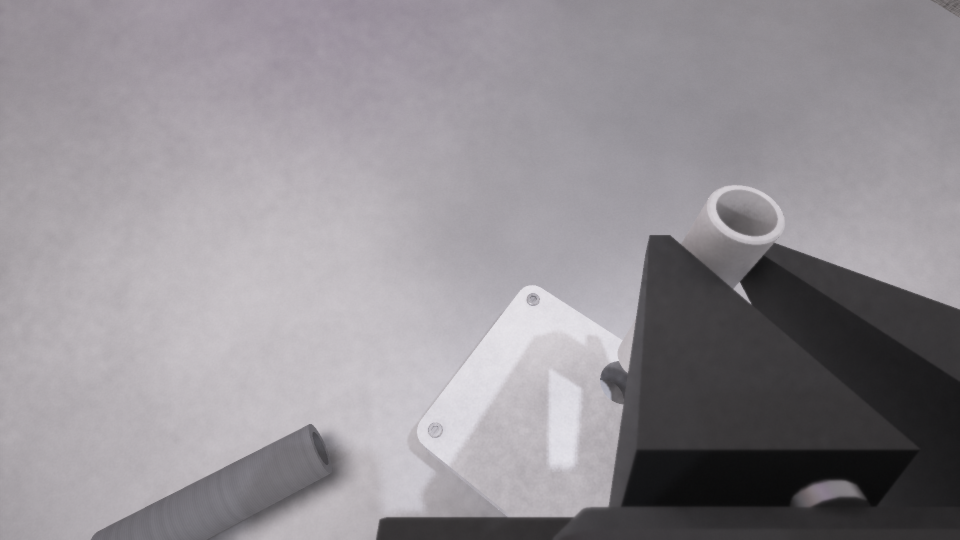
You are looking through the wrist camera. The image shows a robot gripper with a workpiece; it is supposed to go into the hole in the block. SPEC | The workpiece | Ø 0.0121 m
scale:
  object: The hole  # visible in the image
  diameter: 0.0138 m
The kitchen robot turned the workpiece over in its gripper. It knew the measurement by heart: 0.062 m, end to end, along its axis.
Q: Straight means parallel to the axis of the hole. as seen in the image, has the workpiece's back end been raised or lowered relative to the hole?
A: it's been raised.
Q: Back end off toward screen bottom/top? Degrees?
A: Toward screen top, 5°
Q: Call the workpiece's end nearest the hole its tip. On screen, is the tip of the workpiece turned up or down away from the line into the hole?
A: down
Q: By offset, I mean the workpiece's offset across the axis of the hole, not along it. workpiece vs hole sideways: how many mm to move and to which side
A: 1.8 mm, right
